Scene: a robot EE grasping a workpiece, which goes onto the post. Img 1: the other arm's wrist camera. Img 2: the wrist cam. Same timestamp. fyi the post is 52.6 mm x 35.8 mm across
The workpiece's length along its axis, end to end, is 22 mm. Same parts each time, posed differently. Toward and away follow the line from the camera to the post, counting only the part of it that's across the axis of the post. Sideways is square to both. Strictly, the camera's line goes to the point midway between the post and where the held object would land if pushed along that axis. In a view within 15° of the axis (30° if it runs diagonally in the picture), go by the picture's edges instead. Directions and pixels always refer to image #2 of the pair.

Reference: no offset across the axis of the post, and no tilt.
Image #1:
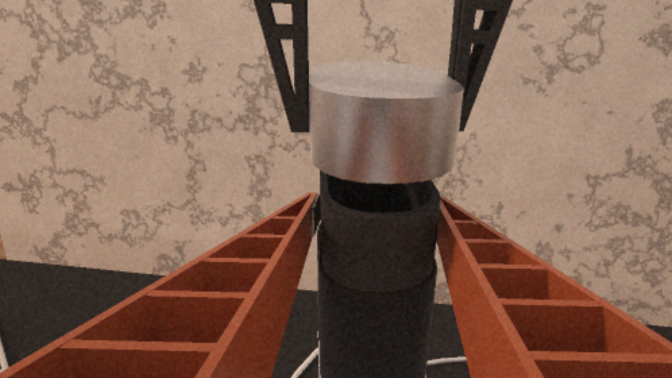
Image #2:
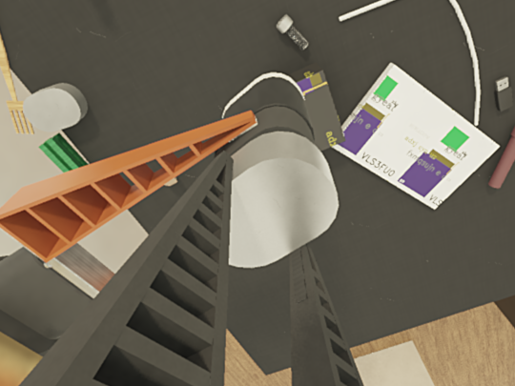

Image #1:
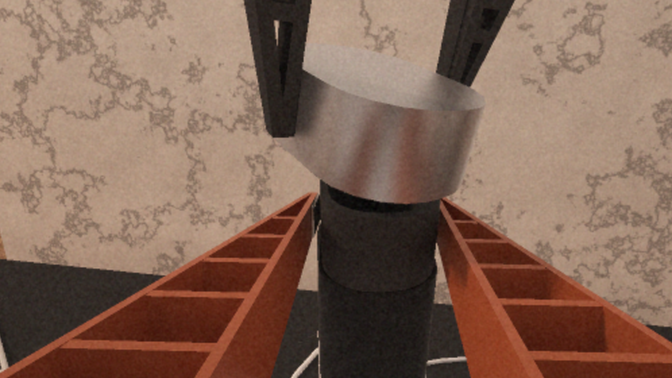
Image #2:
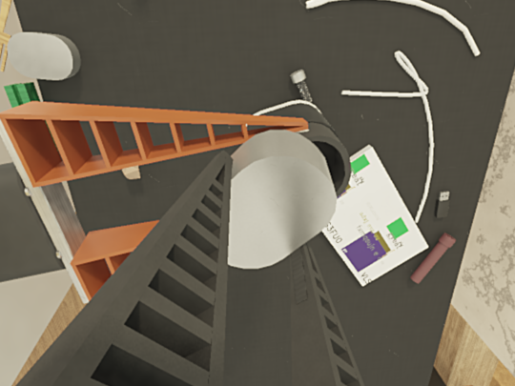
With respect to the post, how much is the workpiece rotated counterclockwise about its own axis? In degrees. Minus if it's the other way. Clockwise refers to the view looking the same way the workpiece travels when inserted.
29.3
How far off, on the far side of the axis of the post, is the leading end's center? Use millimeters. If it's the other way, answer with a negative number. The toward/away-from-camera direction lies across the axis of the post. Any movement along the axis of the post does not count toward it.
-5.3
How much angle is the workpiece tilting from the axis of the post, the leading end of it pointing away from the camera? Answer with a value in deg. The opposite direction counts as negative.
-8.3
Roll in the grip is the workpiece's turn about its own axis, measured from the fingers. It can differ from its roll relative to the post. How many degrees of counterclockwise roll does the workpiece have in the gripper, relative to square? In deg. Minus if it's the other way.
6.3
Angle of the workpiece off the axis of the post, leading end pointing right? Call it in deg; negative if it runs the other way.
3.2
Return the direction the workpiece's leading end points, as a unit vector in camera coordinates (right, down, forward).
[-0.01, -0.58, 0.81]

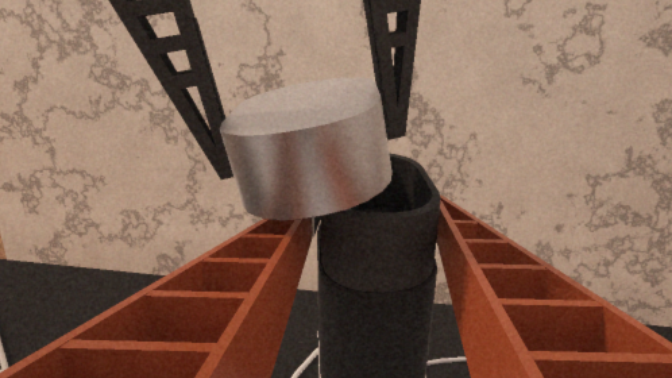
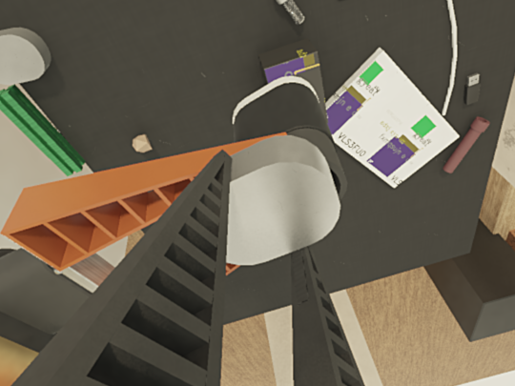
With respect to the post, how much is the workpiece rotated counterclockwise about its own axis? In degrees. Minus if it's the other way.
-3.8
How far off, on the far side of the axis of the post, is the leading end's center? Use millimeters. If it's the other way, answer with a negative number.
-14.6
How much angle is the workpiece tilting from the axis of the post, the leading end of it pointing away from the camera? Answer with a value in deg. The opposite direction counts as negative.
10.2
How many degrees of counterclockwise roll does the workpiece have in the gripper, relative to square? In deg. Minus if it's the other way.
-12.0
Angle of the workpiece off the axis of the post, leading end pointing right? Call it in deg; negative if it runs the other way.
3.1
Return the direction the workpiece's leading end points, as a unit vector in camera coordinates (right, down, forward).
[-0.01, -0.58, 0.81]

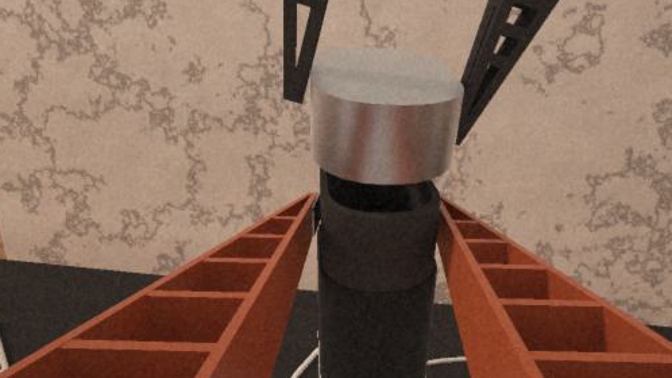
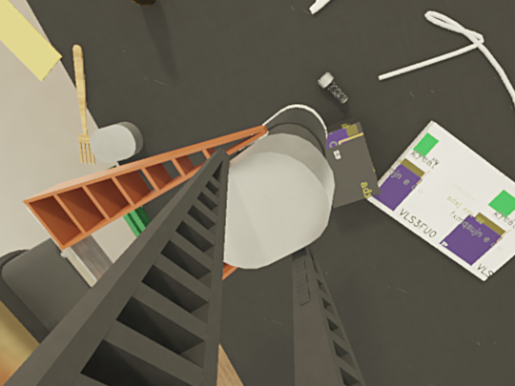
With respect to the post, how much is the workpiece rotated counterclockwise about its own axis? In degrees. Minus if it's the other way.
0.0
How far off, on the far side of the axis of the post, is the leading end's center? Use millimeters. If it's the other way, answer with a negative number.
-2.0
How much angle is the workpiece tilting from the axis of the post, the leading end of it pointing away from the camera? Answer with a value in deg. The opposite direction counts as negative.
-5.6
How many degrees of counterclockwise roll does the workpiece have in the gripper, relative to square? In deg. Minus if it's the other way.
1.8
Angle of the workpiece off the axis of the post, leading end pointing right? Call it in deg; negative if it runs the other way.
2.9
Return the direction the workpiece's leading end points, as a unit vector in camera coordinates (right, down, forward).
[0.25, -0.46, 0.85]

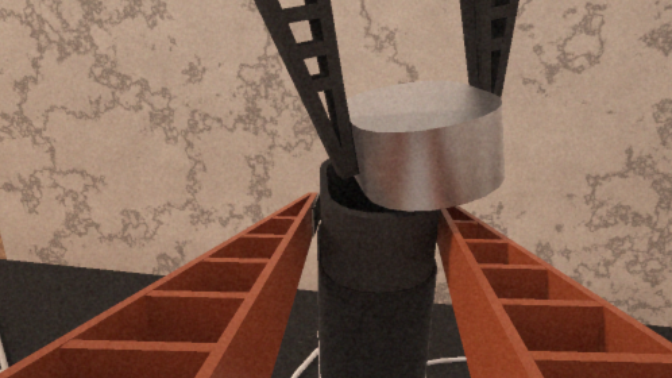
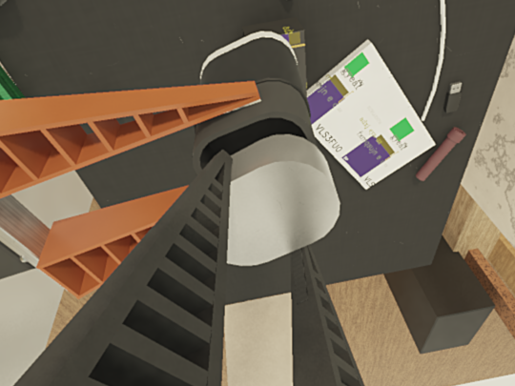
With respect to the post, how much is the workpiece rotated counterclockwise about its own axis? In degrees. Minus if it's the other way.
6.5
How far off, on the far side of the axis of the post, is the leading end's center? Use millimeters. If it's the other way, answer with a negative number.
13.8
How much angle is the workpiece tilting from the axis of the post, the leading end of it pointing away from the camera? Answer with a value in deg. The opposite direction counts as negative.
10.4
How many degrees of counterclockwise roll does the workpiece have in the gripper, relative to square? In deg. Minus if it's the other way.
-9.5
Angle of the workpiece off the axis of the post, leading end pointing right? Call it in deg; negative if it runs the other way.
2.6
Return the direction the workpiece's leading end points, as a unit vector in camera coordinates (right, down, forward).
[-0.01, -0.58, 0.81]
